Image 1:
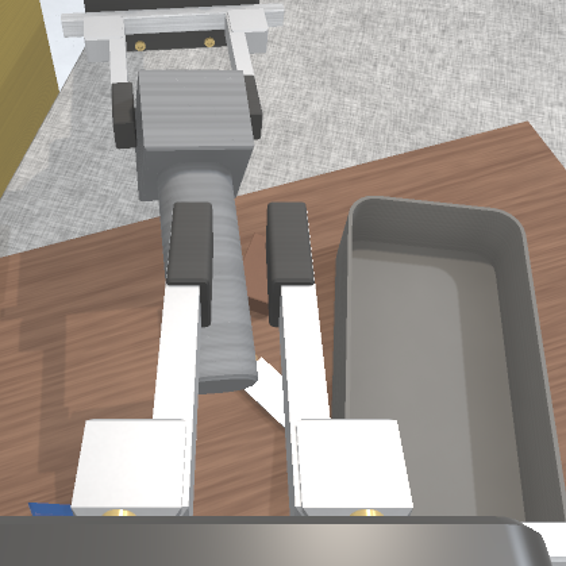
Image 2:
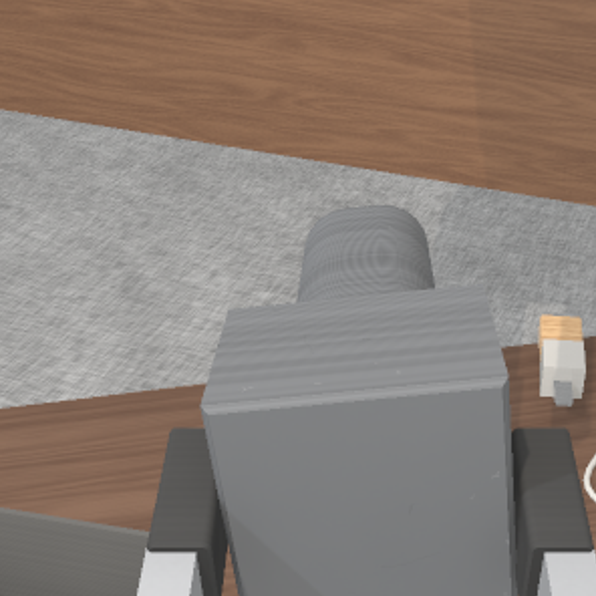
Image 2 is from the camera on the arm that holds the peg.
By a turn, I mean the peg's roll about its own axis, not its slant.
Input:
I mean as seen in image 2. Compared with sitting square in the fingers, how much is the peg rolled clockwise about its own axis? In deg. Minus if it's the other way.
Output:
-6
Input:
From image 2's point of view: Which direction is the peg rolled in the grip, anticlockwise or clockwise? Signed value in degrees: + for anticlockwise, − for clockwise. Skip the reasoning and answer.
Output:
6
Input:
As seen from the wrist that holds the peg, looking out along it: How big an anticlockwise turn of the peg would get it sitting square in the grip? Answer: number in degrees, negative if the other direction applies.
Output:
-6
